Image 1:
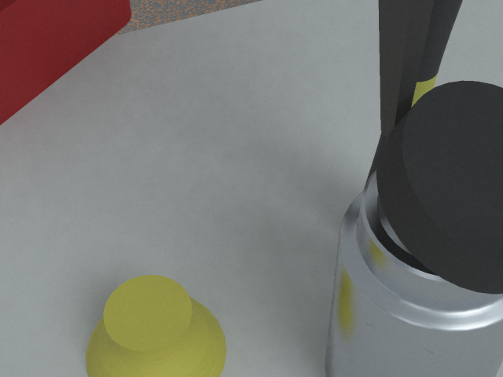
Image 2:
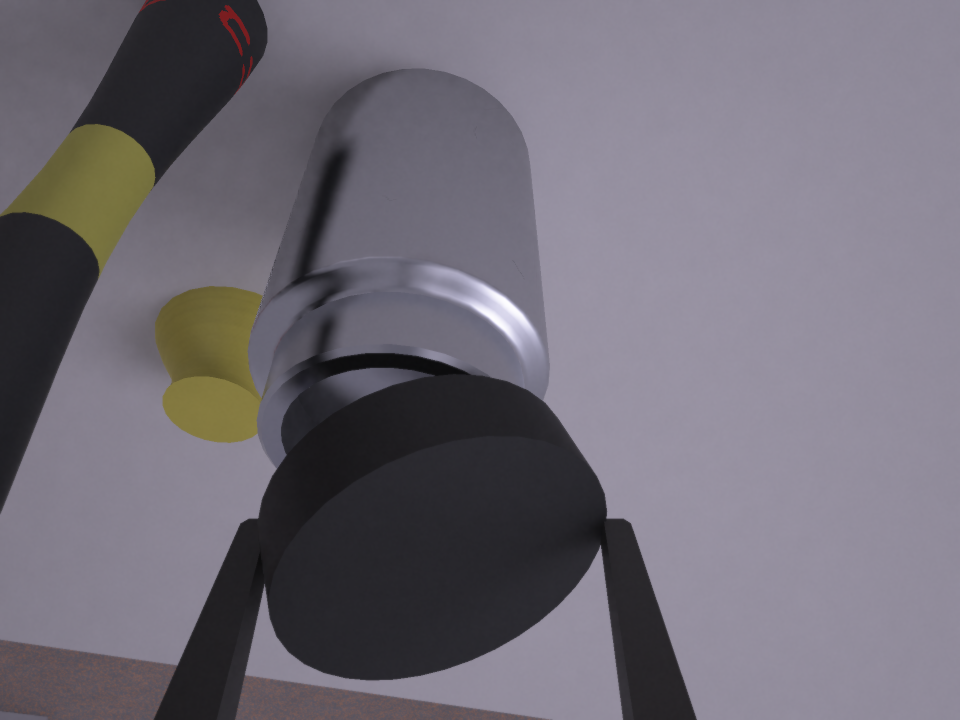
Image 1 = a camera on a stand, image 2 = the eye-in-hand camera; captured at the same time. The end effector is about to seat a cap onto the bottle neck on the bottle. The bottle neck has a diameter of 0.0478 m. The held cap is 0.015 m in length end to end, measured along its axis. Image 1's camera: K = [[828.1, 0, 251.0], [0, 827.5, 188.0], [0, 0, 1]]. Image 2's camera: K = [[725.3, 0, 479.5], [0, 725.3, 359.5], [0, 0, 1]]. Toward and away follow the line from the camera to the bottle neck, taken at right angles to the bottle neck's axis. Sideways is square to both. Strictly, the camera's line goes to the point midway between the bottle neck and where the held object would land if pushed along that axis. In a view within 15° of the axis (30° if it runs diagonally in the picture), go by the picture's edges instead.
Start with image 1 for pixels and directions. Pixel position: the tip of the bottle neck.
(448,208)

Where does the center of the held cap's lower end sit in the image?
(470,198)

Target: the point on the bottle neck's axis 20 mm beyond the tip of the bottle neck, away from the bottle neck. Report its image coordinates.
(461,160)

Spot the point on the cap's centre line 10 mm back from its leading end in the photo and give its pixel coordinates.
(490,179)

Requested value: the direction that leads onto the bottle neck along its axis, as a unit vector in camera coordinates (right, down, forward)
[0.01, 0.64, 0.77]

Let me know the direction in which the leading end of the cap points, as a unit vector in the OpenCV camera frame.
[-0.30, 0.47, 0.83]

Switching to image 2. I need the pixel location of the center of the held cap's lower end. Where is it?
(423,503)

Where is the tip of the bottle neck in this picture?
(393,445)

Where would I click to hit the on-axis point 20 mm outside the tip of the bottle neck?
(382,545)

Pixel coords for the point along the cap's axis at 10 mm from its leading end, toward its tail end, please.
(440,548)

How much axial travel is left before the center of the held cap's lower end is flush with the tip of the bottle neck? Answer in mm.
11.2 mm

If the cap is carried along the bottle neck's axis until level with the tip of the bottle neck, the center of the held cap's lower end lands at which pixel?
(426,450)

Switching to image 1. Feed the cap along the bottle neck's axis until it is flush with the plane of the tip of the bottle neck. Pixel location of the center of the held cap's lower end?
(462,224)

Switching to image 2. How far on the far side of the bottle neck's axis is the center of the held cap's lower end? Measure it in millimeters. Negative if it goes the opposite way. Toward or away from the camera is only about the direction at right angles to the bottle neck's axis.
0.6

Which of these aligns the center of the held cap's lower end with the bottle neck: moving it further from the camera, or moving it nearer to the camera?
Nearer

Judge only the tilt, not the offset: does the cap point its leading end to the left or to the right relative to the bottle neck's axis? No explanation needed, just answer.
Left

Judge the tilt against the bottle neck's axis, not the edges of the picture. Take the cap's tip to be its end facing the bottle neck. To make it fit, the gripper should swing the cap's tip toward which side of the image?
Right

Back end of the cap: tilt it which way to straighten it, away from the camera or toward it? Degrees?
Away from the camera, 10.1°

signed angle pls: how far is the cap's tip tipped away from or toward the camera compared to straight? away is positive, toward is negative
+10.1°

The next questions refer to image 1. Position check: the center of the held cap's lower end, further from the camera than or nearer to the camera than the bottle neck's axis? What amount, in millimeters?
Nearer, 4.0 mm

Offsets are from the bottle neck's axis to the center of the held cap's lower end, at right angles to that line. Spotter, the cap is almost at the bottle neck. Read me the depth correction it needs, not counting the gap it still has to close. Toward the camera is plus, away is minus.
-4.0 mm

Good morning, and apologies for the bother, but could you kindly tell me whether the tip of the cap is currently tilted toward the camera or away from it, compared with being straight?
Away

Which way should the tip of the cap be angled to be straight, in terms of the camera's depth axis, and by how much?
Toward the camera, 2.9°
